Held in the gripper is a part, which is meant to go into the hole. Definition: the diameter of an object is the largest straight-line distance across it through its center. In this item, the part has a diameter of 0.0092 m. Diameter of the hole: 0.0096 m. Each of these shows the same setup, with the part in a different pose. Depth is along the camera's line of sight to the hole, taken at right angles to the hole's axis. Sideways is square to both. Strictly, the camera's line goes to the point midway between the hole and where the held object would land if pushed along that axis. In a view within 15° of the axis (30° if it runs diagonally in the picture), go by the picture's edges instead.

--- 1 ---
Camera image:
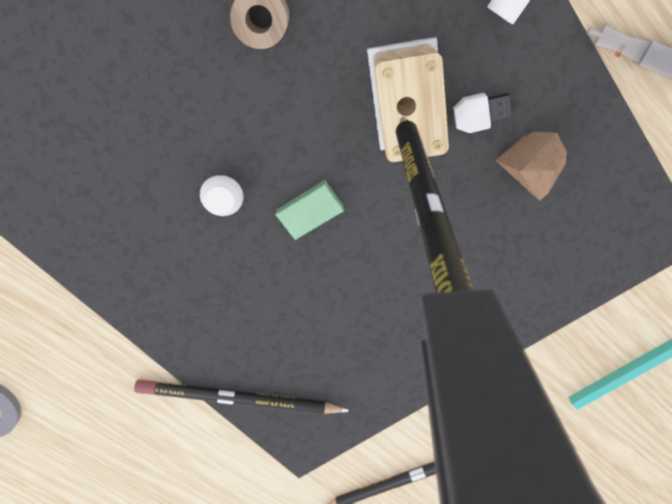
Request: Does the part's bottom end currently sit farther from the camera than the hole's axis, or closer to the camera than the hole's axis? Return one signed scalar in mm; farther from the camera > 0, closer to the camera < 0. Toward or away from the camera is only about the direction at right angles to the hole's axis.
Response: -7.3
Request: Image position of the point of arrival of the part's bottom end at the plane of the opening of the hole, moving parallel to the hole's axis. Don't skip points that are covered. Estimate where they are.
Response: (394, 95)
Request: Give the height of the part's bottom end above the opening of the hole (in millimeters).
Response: 34.1 mm

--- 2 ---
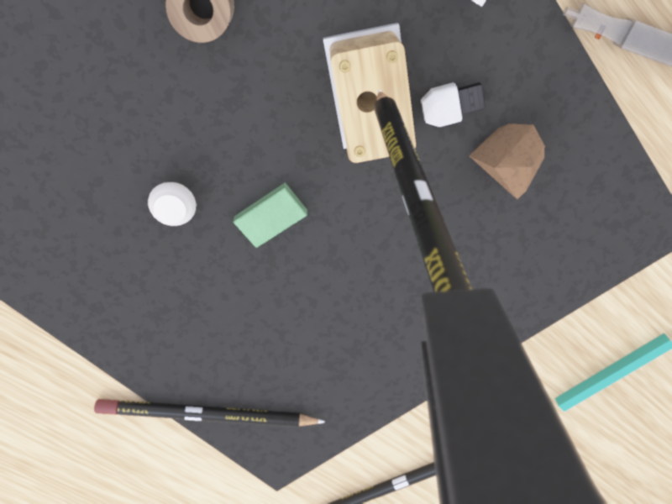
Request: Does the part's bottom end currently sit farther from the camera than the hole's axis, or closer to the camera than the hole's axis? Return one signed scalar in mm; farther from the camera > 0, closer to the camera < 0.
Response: -5.9
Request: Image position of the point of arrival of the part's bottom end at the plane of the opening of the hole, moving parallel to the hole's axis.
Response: (376, 84)
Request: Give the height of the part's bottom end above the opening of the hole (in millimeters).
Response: 9.7 mm

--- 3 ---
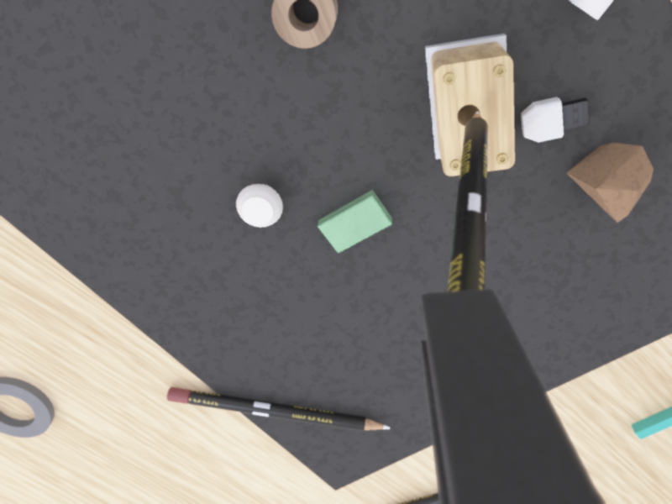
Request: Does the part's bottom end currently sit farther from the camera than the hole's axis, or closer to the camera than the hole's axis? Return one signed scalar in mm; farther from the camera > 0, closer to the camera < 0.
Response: -0.1
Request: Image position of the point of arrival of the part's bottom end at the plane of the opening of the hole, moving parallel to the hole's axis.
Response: (477, 111)
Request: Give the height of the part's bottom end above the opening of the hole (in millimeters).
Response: 1.2 mm

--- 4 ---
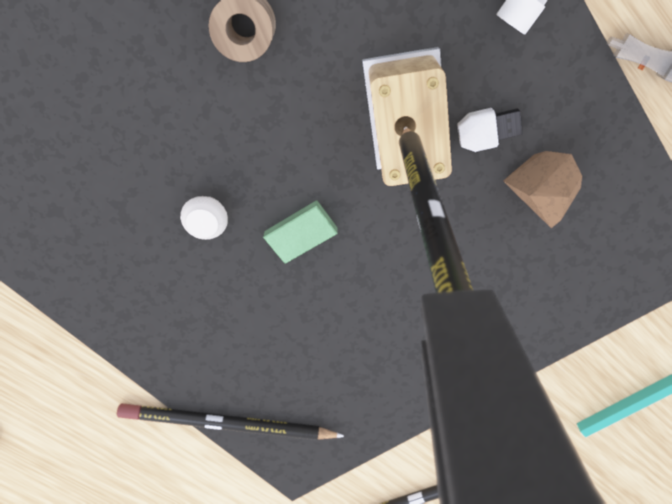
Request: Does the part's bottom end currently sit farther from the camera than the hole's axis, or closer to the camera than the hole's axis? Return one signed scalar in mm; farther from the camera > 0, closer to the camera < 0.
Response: 0.0
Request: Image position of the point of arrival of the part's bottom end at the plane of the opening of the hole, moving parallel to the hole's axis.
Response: (405, 126)
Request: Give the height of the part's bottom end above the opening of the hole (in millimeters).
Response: 1.6 mm

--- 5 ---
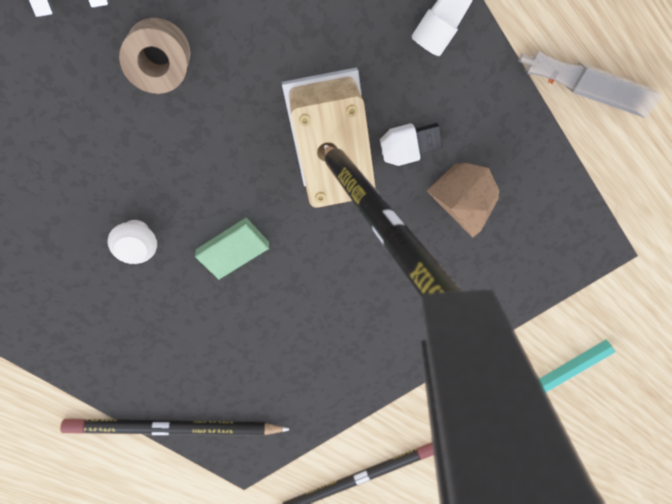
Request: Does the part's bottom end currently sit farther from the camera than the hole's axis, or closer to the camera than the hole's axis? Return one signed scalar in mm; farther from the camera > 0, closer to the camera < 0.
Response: -4.2
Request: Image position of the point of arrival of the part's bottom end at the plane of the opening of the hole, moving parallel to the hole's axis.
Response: (325, 143)
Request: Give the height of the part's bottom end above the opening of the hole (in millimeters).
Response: 2.5 mm

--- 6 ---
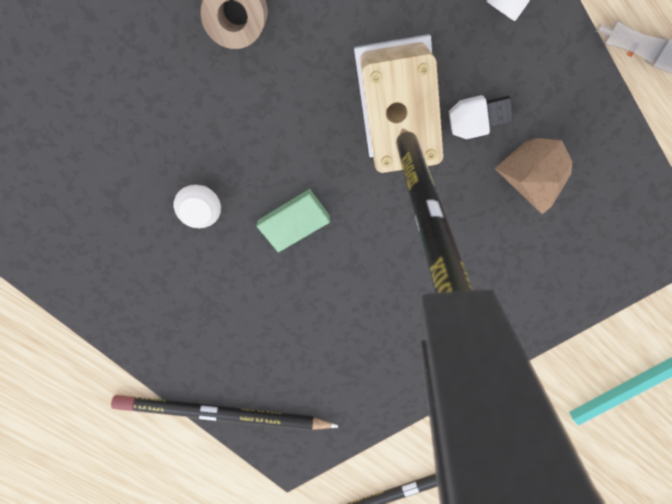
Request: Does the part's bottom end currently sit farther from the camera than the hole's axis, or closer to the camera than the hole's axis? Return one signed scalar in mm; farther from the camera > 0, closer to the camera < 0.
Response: 5.1
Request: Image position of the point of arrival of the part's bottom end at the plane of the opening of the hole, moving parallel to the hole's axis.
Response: (401, 123)
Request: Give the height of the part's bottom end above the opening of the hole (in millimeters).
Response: 6.4 mm

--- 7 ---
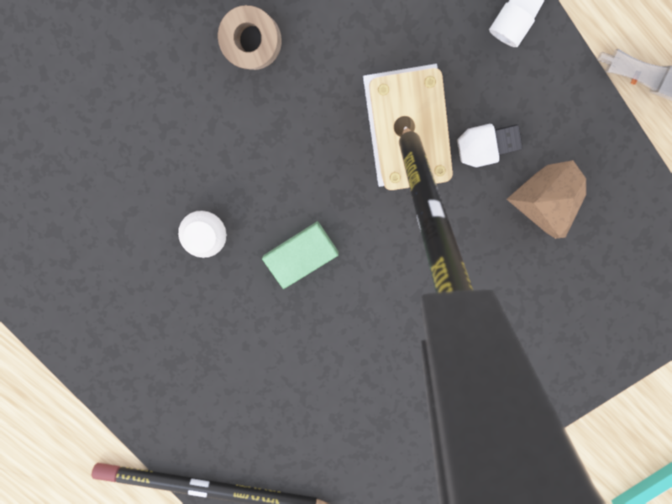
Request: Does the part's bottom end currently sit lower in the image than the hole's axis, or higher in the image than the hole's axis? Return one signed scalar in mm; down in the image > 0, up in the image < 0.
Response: 0.1
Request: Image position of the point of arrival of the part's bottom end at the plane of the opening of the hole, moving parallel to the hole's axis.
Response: (404, 127)
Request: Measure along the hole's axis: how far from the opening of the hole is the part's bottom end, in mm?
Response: Hard to tell from nearly end-on: roughly 0 to 27 mm. A look from the side would settle it.

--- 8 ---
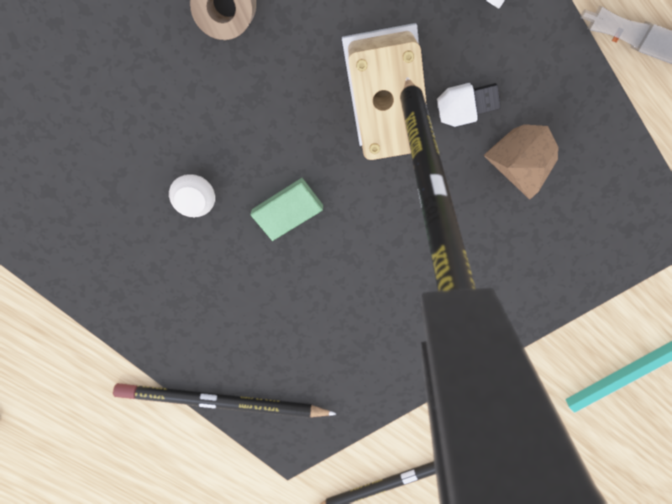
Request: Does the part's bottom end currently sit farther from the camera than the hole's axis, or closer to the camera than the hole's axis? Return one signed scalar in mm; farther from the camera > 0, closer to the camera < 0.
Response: -10.6
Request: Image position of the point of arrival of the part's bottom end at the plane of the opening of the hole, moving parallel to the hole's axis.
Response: (403, 68)
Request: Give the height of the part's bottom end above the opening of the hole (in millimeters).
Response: 15.7 mm
